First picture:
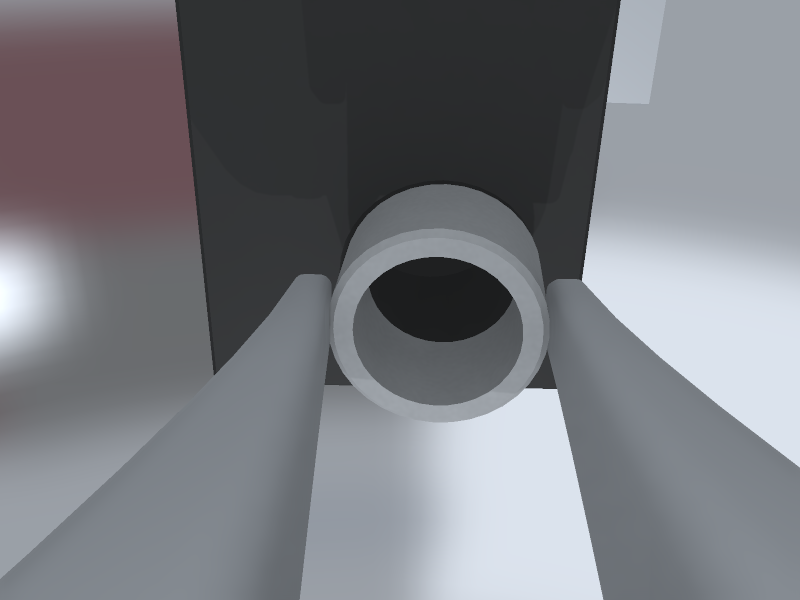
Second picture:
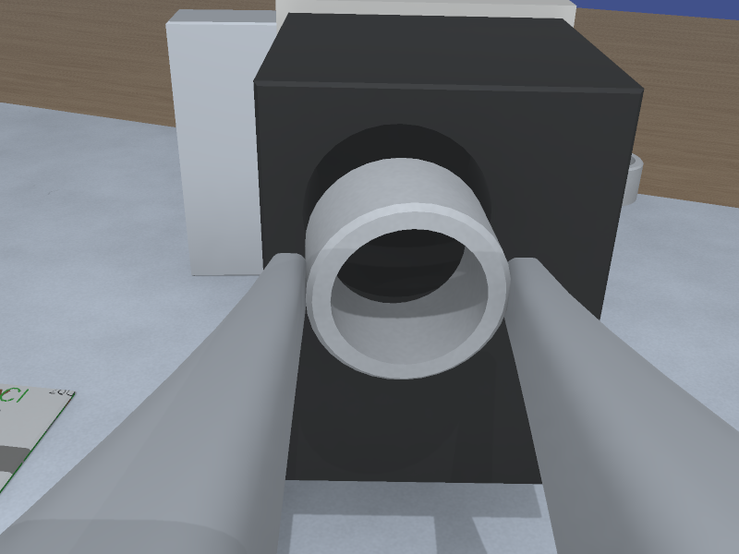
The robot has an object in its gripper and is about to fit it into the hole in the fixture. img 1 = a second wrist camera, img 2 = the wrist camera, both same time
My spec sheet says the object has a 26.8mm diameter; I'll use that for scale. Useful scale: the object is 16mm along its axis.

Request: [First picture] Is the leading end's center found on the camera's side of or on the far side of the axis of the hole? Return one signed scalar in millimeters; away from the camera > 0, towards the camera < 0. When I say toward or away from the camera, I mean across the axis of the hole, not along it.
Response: -2.2

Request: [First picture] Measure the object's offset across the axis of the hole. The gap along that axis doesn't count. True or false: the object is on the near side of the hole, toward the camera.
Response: True

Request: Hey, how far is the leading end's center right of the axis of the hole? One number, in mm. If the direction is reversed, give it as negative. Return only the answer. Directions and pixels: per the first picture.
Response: +0.4

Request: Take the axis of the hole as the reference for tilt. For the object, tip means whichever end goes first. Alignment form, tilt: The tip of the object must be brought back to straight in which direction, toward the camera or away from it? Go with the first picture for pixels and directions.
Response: The tip must be brought back 1.7° toward the camera.

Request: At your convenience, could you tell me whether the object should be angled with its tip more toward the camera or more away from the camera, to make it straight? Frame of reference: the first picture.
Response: Toward

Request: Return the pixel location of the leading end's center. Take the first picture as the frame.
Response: x=441, y=277

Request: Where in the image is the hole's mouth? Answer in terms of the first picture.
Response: x=439, y=274

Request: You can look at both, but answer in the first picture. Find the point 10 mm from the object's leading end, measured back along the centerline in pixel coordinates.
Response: x=439, y=311

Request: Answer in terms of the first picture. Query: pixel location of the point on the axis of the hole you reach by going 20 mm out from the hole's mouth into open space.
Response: x=445, y=348

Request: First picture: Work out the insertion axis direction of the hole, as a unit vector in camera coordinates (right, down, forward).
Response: [0.00, -0.48, 0.88]

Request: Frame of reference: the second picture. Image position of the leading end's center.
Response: x=396, y=243

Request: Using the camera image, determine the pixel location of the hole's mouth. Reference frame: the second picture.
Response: x=396, y=215

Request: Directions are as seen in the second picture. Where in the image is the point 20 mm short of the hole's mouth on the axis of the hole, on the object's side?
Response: x=401, y=279

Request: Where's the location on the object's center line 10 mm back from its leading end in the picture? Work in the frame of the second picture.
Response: x=404, y=277

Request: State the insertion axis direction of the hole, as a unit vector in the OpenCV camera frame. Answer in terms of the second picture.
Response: [0.00, -0.48, 0.88]

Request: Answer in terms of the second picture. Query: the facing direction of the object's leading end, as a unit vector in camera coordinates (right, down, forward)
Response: [-0.08, -0.50, 0.86]

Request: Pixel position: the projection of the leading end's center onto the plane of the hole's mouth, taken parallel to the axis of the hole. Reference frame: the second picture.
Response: x=395, y=228

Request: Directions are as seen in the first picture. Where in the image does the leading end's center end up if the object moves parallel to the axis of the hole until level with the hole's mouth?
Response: x=440, y=260

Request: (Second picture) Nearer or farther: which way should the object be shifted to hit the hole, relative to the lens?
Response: Nearer

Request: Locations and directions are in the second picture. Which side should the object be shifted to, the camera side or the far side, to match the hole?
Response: The camera side, 2.2 mm.

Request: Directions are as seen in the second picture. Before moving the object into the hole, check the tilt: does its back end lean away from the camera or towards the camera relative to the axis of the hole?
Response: Away

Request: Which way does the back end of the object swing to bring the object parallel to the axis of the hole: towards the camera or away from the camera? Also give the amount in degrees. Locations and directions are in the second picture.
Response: 1.6 deg towards
